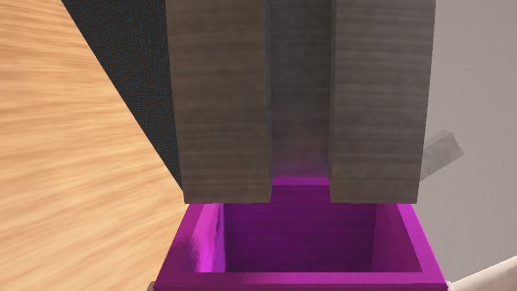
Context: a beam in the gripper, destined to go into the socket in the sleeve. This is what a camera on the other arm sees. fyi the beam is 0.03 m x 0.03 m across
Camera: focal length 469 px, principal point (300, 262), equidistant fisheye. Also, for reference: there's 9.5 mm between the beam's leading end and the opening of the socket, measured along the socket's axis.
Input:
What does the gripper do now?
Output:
It's lined up and straight, so slide it straight in.

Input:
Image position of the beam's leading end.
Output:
(300, 160)

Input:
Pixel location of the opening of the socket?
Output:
(300, 214)

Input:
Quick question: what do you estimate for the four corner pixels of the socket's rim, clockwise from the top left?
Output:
(222, 178), (379, 178), (410, 266), (190, 266)

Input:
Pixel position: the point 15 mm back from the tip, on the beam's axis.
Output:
(300, 65)

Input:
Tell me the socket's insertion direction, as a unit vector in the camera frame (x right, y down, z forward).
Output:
[0.00, 0.84, 0.55]

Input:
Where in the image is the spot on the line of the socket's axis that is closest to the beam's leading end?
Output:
(300, 160)

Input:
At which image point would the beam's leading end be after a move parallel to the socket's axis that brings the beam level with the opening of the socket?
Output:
(300, 214)
